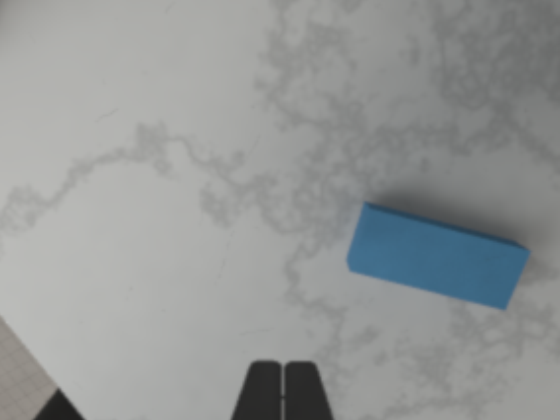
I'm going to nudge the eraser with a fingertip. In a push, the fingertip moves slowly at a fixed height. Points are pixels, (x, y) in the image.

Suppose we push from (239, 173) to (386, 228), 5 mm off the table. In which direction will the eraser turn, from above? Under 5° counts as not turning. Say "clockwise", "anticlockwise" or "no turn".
no turn
